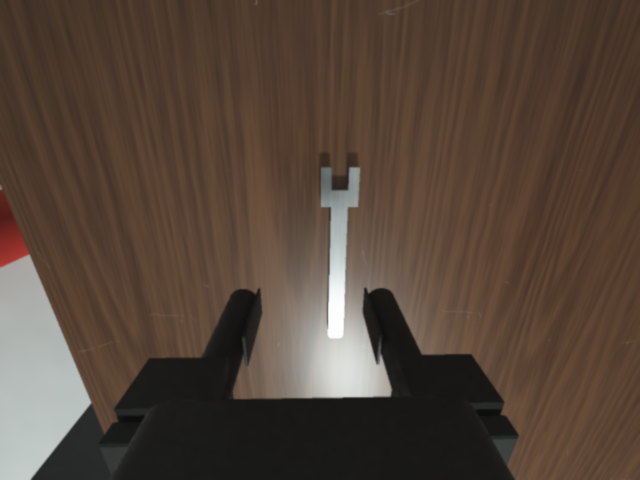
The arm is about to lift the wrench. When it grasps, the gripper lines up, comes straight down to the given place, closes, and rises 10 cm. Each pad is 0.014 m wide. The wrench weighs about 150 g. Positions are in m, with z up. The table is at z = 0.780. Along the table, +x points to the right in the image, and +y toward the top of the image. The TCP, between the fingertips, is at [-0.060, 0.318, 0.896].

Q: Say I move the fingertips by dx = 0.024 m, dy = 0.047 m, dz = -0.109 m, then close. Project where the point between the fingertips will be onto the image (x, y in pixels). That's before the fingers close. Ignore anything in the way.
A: [343, 164]

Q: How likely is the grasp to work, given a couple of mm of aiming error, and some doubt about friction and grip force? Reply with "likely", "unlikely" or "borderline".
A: borderline
